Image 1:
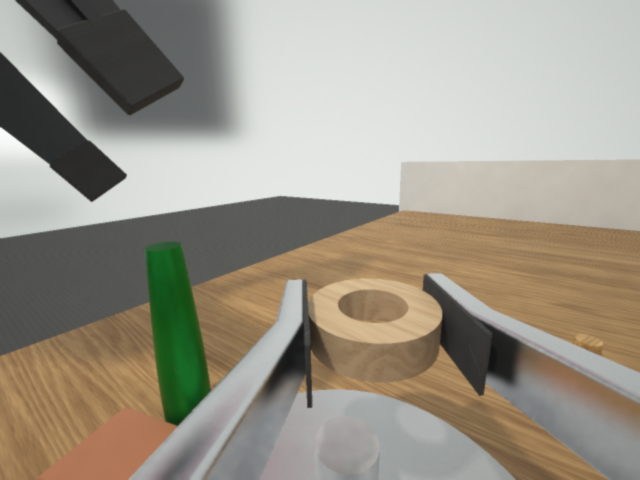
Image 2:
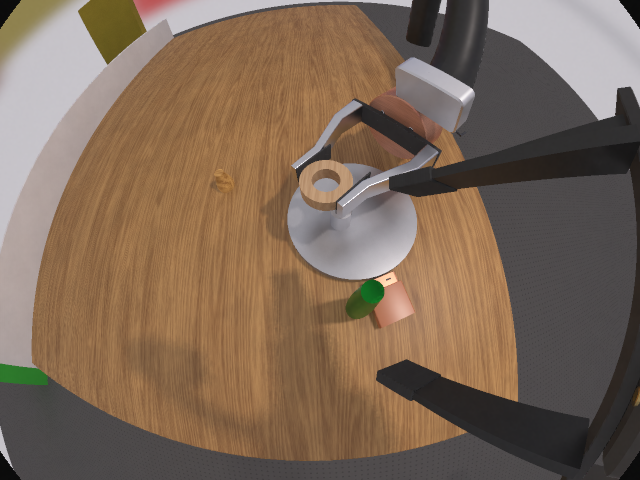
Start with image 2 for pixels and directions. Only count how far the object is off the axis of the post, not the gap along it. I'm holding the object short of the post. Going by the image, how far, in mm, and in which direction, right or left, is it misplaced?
13.8 mm, left
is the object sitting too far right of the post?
no
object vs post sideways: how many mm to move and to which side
13.8 mm, right
